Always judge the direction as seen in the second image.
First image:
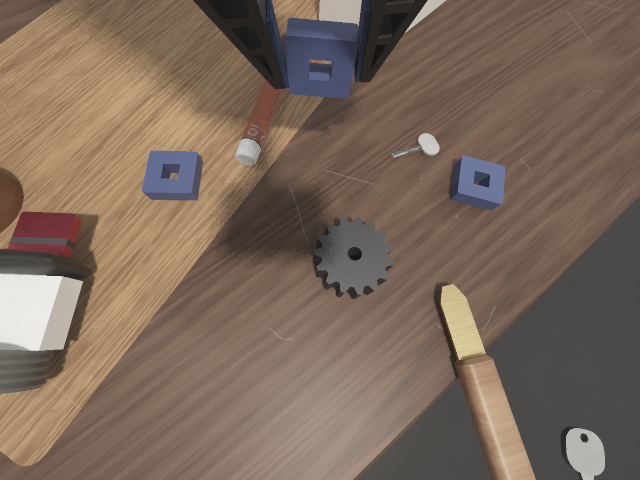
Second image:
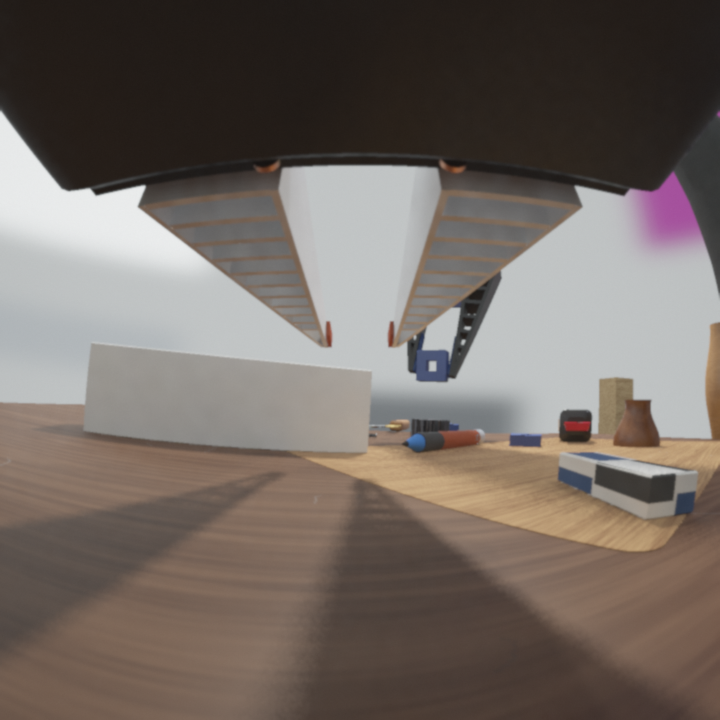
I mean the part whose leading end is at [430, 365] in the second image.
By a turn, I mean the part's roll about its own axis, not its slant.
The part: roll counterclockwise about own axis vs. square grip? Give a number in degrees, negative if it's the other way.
6.4

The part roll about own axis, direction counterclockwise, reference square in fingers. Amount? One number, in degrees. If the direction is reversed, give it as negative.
6.4

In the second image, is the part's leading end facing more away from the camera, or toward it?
toward
